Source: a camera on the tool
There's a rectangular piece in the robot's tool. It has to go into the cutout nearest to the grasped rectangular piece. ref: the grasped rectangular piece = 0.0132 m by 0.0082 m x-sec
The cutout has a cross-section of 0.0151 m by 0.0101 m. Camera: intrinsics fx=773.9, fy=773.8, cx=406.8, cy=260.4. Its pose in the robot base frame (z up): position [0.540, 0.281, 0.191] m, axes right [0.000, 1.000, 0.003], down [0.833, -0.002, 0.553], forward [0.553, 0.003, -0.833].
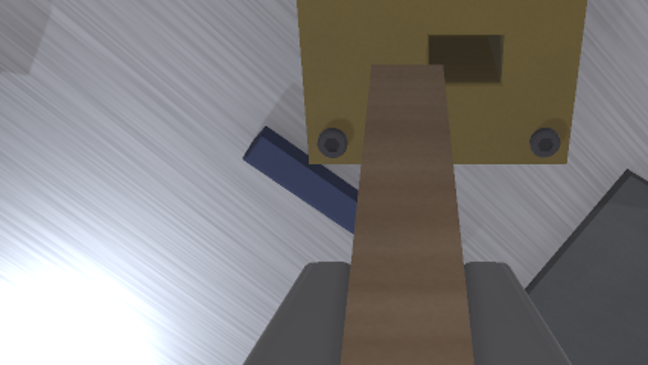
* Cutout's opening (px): [465, 59]
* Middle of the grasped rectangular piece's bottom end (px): [407, 84]
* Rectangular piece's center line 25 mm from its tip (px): [407, 144]
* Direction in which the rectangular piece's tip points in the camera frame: [0.00, -0.57, 0.82]
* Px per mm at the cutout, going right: 4.9
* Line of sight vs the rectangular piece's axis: 22 degrees
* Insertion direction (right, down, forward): [0.00, -0.55, 0.83]
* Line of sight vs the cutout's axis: 20 degrees
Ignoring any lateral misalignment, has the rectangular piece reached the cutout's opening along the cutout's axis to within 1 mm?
No
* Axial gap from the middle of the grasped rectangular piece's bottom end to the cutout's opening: 14.4 mm
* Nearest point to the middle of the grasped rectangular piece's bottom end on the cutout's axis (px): [471, 85]
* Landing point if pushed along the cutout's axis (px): [407, 59]
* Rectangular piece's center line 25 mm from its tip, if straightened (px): [407, 141]
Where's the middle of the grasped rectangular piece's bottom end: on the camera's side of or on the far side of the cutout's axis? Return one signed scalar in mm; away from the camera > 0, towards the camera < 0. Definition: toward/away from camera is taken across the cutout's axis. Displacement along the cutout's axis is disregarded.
-1.6
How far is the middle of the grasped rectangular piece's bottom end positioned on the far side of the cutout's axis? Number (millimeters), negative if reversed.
-1.6
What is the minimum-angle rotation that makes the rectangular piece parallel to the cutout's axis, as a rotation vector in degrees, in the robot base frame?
[0, -1, 0]
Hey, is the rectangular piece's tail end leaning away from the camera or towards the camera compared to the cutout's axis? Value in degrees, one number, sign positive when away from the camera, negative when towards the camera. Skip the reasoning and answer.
1
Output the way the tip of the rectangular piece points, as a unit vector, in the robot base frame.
[-0.03, 0.00, -1.00]
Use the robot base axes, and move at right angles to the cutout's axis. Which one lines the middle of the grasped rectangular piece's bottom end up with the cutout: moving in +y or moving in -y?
+y
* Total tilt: 1 degree
